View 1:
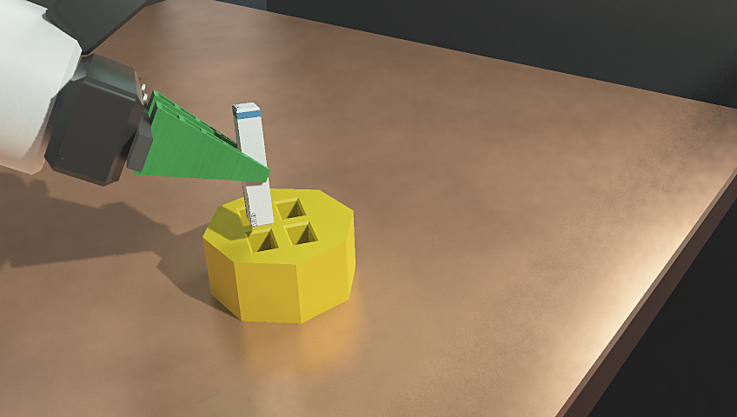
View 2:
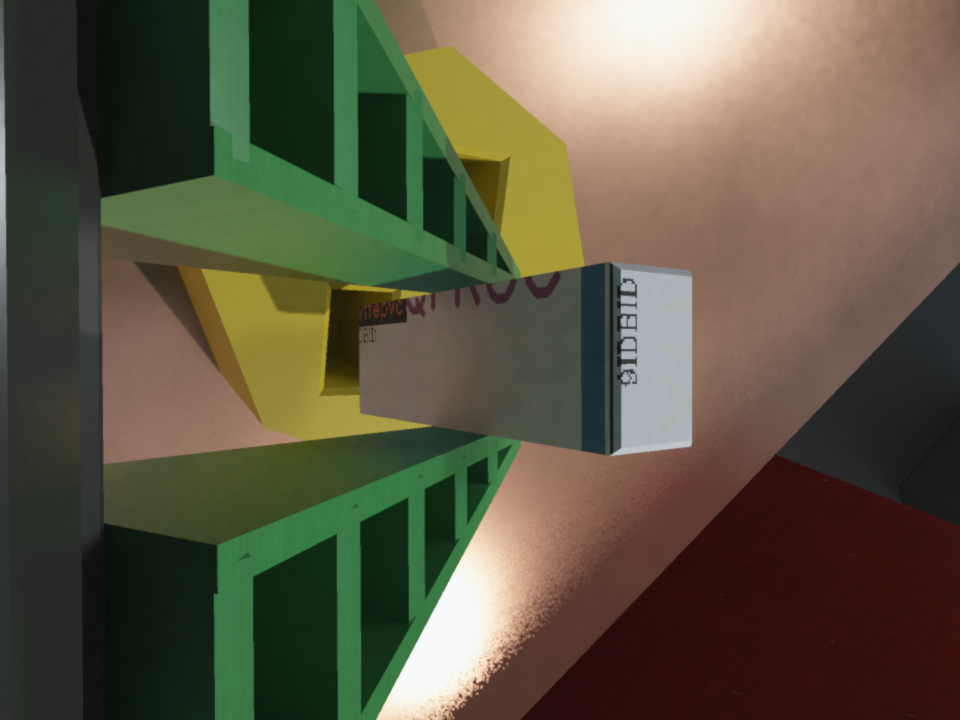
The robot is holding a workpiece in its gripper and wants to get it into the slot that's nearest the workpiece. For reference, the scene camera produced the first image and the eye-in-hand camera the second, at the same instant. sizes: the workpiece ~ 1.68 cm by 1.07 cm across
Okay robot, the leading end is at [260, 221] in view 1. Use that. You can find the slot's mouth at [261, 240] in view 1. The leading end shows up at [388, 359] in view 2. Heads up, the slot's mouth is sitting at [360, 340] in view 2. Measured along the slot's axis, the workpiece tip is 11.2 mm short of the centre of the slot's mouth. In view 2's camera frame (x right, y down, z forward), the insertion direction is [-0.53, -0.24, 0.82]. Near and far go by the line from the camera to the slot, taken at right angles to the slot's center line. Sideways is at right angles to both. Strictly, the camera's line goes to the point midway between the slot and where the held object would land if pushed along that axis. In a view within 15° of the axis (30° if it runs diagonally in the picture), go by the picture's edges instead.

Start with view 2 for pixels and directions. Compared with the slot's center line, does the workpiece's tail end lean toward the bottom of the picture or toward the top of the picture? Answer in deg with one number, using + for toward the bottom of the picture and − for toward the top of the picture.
-12.4
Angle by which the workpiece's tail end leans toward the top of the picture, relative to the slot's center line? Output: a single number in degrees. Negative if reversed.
12.4
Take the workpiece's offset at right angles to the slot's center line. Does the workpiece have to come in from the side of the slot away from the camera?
Yes
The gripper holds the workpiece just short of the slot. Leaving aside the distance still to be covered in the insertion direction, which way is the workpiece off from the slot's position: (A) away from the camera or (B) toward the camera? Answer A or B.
A
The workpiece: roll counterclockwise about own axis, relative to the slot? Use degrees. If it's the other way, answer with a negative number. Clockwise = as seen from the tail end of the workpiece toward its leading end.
0.0
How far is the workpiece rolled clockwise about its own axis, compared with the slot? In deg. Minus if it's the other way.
0.0
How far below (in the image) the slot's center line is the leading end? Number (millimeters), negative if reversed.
0.5
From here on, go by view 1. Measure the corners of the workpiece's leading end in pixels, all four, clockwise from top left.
[248, 218], [267, 215], [272, 224], [253, 227]
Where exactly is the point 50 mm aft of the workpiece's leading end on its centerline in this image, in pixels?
[247, 119]
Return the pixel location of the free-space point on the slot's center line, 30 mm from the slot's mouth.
[255, 186]
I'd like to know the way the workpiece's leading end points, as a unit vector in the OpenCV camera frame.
[0.08, 0.95, 0.29]
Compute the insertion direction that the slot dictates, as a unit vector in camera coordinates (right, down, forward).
[0.03, 0.86, 0.51]
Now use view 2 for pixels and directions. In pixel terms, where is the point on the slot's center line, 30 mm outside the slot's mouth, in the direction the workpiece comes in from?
[442, 386]
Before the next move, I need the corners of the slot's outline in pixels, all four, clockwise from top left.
[333, 289], [395, 293], [385, 387], [325, 389]
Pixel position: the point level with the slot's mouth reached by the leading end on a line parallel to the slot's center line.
[362, 345]
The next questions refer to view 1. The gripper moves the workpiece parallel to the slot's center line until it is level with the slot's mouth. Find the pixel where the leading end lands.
[262, 240]
